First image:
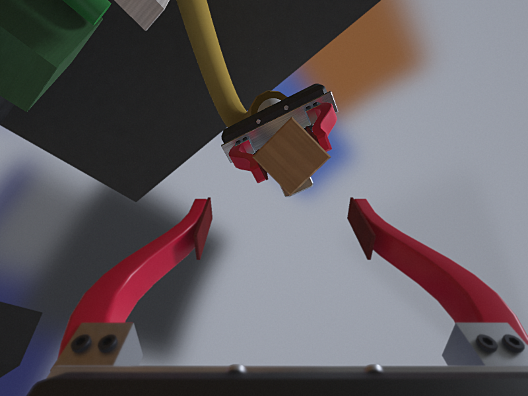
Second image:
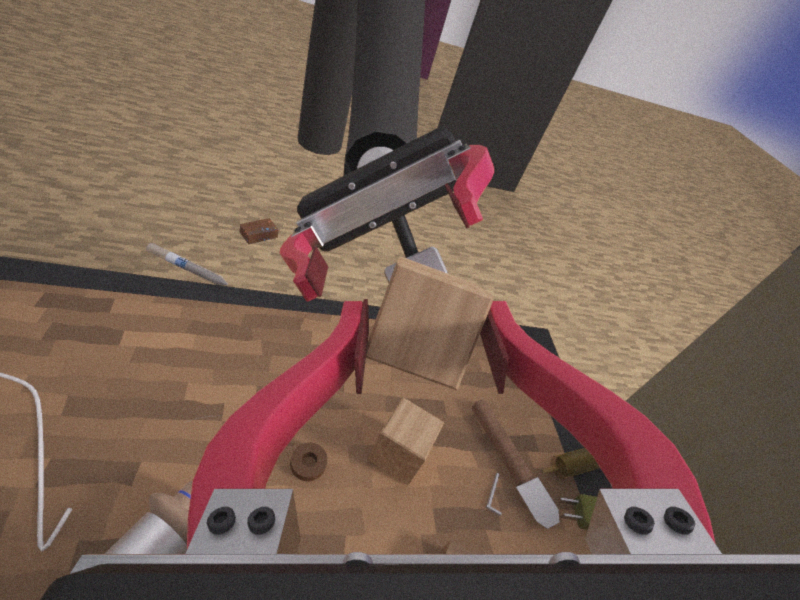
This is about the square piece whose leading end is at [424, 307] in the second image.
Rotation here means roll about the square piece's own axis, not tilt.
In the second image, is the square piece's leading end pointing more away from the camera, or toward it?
Away
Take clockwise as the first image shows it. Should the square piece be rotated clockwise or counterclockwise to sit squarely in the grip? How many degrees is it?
20° clockwise
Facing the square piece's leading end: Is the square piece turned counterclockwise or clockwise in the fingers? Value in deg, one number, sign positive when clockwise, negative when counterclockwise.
-20
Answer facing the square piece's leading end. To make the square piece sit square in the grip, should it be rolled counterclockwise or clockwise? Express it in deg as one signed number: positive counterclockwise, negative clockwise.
-20
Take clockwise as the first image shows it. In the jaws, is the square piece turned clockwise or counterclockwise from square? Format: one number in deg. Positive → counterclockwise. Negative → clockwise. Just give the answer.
20
